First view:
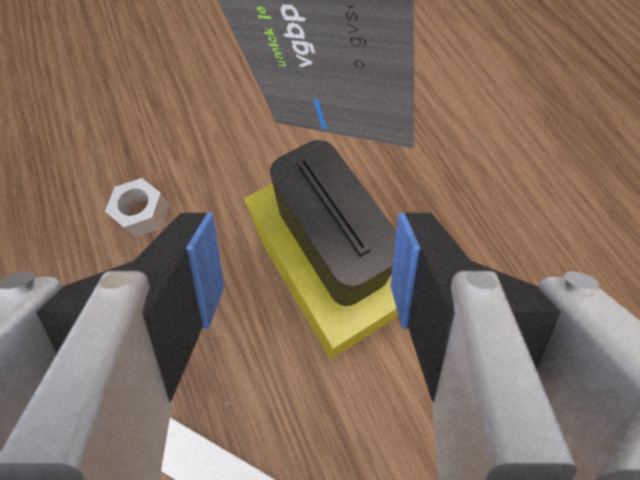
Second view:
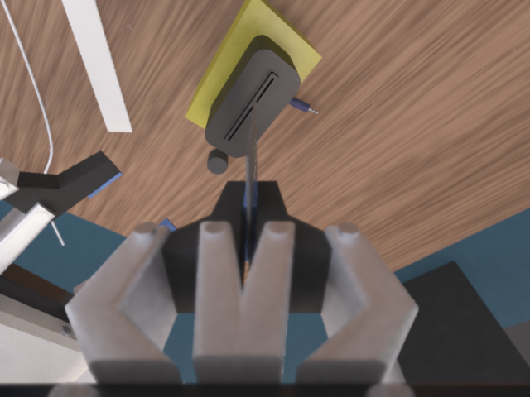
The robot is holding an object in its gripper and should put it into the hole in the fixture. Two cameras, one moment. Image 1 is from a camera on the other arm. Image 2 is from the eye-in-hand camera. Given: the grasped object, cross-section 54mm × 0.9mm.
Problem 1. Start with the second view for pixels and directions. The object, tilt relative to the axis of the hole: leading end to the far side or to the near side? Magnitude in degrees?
12.5° to the far side

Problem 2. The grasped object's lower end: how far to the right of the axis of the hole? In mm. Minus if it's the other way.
3.5

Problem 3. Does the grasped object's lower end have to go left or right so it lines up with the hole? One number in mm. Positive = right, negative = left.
-3.5

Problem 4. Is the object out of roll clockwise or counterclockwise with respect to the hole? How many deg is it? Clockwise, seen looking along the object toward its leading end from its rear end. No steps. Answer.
36.3° counterclockwise

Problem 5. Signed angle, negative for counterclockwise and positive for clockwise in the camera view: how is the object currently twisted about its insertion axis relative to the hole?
-36.3°

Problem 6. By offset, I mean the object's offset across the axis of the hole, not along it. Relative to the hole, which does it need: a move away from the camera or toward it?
toward

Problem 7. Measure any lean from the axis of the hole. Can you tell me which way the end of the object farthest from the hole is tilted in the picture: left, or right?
Left
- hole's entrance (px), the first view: x=331, y=201
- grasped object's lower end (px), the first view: x=340, y=134
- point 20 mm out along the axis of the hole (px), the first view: x=332, y=180
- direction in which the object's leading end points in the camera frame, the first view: [0.22, 0.41, 0.89]
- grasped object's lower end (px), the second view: x=256, y=148
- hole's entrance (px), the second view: x=249, y=112
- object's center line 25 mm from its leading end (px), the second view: x=255, y=165
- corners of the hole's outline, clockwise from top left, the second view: x=271, y=78, x=273, y=80, x=229, y=140, x=228, y=139
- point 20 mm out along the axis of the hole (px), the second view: x=249, y=125
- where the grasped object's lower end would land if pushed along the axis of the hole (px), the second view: x=254, y=113
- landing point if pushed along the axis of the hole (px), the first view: x=336, y=196
